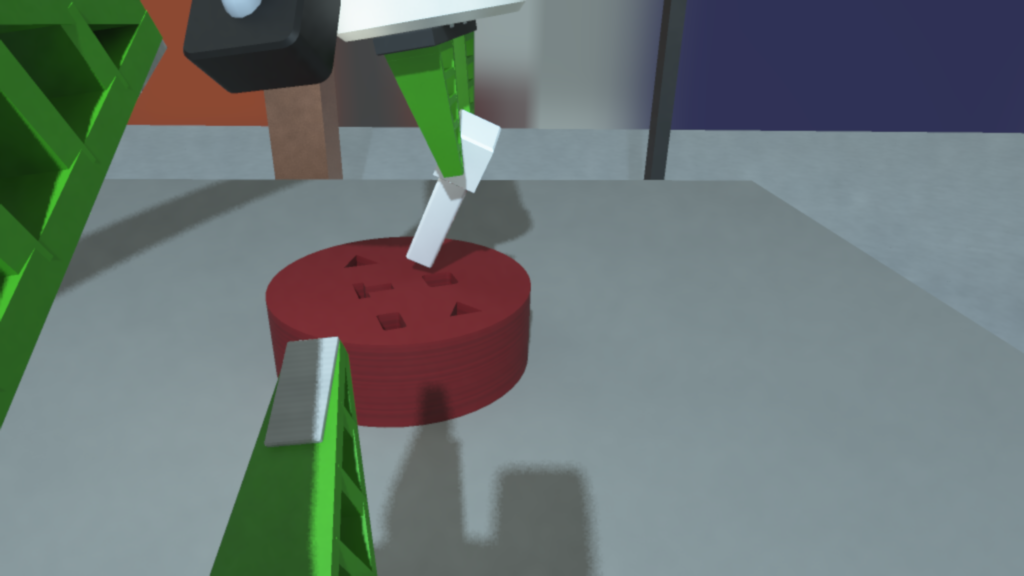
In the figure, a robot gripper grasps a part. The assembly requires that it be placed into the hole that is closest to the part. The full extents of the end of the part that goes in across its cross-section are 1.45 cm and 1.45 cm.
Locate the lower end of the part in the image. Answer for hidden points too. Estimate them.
(421, 255)
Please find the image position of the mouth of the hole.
(440, 279)
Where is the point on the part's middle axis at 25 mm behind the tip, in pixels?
(435, 223)
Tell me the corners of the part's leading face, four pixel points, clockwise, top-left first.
(413, 243), (435, 252), (429, 267), (407, 258)
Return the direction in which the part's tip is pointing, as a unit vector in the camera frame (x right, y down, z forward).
[-0.38, 0.62, 0.69]
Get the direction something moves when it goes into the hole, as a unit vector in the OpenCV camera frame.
[-0.02, 0.91, 0.42]
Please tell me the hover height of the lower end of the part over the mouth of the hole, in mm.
11
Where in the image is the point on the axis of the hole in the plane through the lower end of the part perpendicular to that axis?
(439, 259)
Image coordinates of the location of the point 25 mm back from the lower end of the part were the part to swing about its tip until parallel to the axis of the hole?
(419, 210)
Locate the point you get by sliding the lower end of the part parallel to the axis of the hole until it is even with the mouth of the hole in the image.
(422, 274)
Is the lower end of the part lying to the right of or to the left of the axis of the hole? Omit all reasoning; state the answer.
left
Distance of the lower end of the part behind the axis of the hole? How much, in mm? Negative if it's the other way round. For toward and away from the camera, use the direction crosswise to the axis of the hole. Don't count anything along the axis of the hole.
7
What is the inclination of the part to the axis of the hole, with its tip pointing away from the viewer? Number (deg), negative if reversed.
25.7
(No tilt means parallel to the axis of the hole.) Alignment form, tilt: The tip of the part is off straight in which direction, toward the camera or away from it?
The tip is off straight by 25.7° away from the camera.
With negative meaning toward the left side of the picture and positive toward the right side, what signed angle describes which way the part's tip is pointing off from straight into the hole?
-18.3°
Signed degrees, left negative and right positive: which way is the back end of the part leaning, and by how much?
+18.3°
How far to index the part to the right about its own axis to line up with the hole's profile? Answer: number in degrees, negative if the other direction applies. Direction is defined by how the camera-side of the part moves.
27.8
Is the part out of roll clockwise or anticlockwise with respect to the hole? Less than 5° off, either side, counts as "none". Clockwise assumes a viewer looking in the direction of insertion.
clockwise
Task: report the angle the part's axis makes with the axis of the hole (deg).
31.2
